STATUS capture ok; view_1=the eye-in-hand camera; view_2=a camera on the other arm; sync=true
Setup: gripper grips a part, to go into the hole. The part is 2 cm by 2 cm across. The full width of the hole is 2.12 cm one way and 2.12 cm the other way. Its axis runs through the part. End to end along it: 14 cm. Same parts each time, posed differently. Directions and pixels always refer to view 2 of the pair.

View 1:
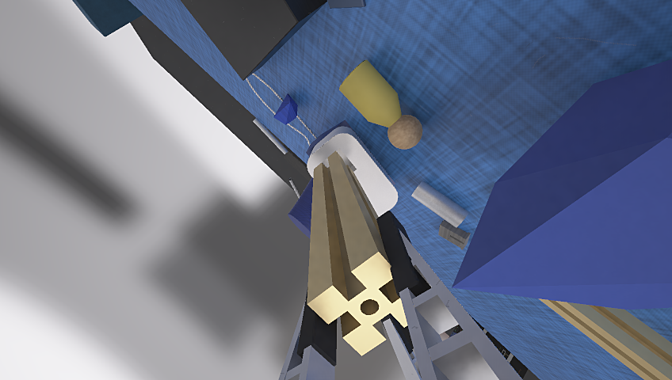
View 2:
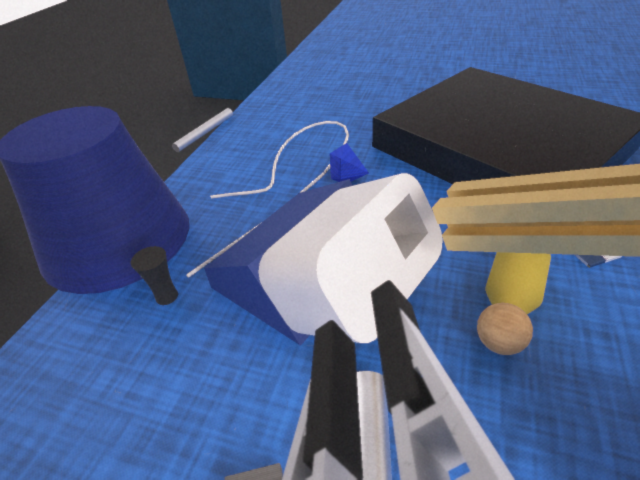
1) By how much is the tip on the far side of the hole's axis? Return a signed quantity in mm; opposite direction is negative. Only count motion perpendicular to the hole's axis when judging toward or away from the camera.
+3
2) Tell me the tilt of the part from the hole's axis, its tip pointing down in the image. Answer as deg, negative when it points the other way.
-5.1
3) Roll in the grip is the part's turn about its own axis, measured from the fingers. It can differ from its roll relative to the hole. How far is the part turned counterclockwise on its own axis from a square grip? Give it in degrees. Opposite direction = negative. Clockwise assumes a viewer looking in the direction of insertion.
0.0
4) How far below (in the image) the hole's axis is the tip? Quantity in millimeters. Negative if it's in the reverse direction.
-2
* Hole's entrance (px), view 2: x=407, y=226

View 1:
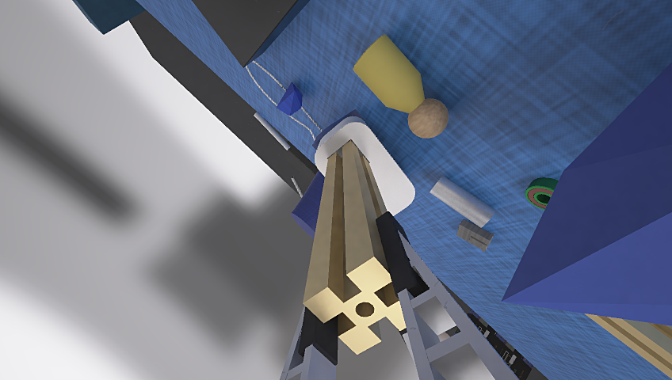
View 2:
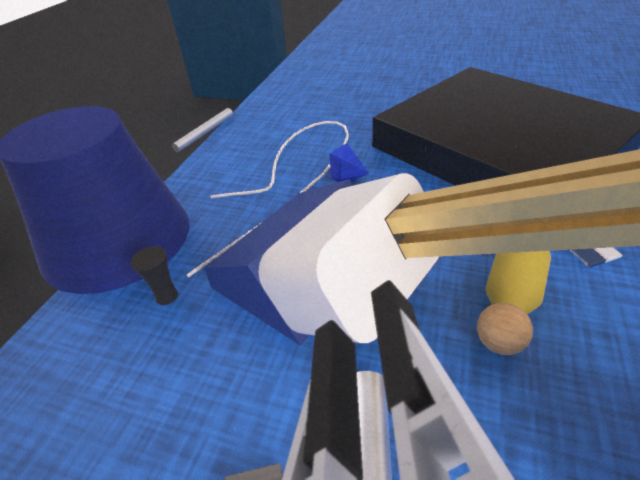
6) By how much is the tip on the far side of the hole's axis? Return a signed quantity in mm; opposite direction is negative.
0
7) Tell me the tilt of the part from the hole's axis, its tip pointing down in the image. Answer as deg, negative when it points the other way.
0.0
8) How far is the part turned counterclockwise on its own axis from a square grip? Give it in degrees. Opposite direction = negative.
0.0
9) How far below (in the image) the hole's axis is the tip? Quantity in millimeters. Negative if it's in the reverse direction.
0
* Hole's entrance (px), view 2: x=407, y=226

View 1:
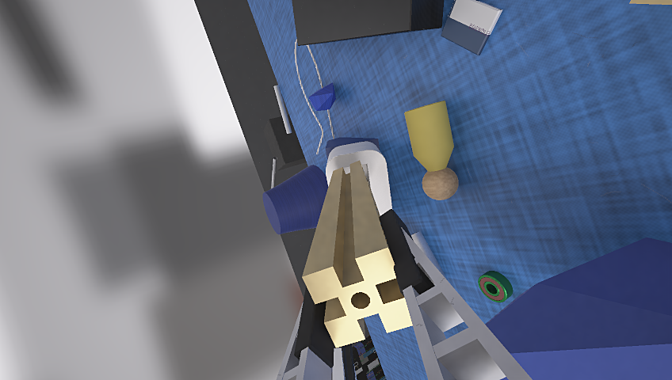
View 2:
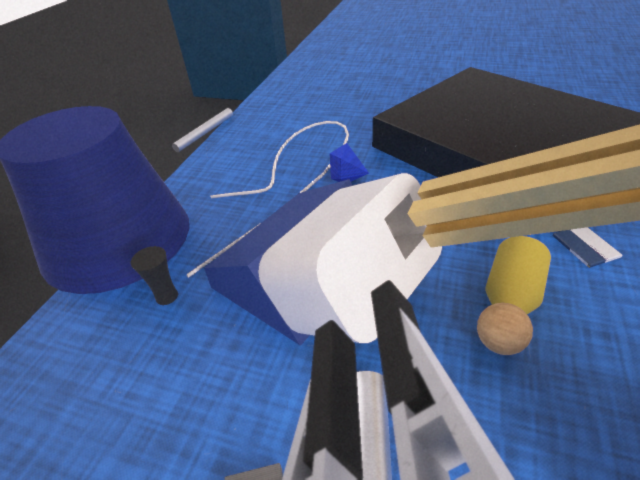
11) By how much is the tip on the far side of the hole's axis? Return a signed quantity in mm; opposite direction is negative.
+3
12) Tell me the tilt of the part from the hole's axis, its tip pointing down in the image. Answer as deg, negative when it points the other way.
+2.5
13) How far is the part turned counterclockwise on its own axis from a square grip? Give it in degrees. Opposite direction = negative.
-16.8
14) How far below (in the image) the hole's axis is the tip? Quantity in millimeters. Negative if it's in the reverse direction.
-4
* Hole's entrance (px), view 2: x=407, y=226
